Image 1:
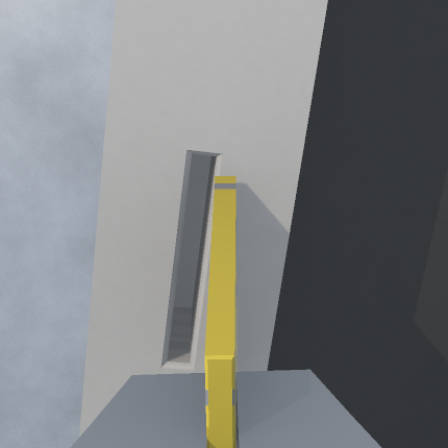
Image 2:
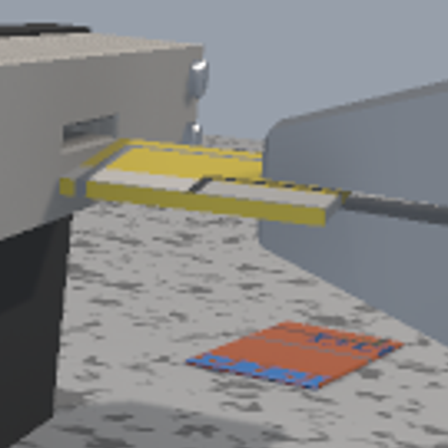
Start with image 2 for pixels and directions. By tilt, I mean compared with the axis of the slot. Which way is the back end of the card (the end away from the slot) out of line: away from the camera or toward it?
Toward it

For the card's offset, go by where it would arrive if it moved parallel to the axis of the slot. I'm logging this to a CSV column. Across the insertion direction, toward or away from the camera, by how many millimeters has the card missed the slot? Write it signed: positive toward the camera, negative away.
0.6

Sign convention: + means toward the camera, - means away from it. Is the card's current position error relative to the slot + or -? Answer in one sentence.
The error is +.

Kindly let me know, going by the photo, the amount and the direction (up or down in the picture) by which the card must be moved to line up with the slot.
Up, 4.0 mm

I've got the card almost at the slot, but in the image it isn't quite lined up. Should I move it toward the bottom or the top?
top

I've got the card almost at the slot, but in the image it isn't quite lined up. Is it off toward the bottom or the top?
bottom
